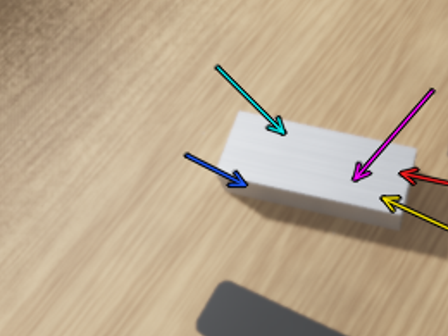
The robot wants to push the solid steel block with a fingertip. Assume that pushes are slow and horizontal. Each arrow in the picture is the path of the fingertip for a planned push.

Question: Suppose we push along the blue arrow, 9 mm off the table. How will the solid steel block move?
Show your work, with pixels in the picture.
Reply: The push goes from (186, 155) to (244, 184).
In the picture, it goes mostly right.
The center of mass is at (319, 170).
The push's line passes below the center of mass.
Pushing right, below the center of mass, turns it counterclockwise.
Answer: It slides, and turns counterclockwise by about 10° (seen from above).
